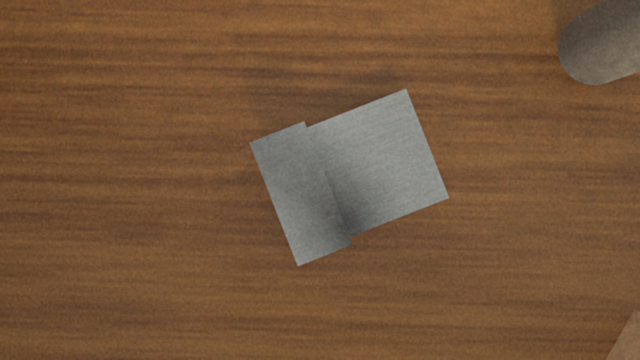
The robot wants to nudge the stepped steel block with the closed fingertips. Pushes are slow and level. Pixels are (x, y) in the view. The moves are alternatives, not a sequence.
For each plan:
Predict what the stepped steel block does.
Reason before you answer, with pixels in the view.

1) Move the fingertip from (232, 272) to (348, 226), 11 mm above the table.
Center of mass: (337, 178)
Looking along the push, its line passes 25 mm right of the center of mass.
Pushing on the right turns it counterclockwise.
Answer: It slides, and turns counterclockwise by about 20° (seen from above).

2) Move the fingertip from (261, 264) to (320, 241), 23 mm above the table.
Center of mass: (337, 178)
Looking along the push, its line passes 25 mm right of the center of mass.
Pushing on the right turns it counterclockwise.
Answer: It slides, and turns counterclockwise by about 15° (seen from above).
